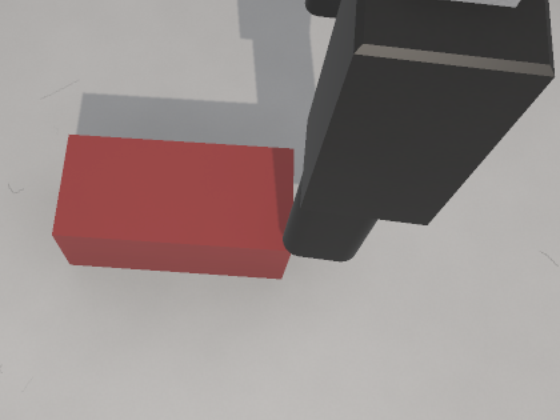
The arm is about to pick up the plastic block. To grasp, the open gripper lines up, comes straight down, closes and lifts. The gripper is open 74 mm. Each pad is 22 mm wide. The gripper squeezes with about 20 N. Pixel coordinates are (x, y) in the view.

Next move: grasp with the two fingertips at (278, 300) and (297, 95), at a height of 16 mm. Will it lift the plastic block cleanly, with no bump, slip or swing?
Yes.
